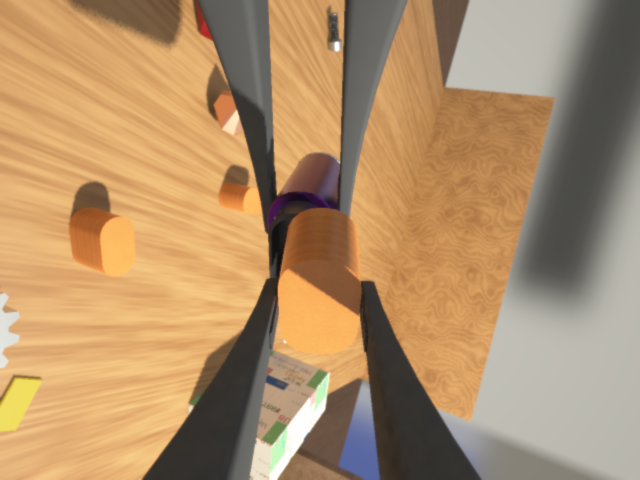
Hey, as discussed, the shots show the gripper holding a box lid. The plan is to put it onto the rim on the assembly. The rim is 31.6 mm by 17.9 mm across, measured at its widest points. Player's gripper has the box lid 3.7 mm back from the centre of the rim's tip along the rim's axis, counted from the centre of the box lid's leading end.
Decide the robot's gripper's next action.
Tilt the box lid's tail end 7.0° to the left and 9.6° toward the viewer, pivoting on its leading end. Move the box lid 8.4 mm to the left and 5.7 mm away from the viewer. Then push it straight on.
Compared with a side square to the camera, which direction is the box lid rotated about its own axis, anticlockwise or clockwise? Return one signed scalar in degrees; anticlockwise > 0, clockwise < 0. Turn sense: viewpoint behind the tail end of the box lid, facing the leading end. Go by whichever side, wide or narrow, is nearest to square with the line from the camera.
1.1
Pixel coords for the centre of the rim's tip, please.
(294, 257)
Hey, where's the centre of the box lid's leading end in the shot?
(321, 254)
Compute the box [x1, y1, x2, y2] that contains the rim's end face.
[268, 213, 321, 296]
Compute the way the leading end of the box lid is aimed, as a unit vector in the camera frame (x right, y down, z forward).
[0.03, -0.58, 0.82]
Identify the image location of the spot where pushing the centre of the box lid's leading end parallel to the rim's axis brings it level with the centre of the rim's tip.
(323, 250)
